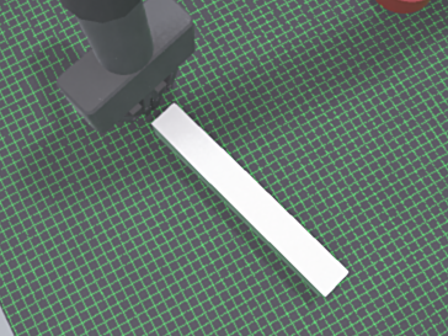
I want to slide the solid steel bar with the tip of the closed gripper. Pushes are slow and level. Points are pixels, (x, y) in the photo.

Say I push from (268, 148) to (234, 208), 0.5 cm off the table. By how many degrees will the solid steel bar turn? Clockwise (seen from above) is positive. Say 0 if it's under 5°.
-13
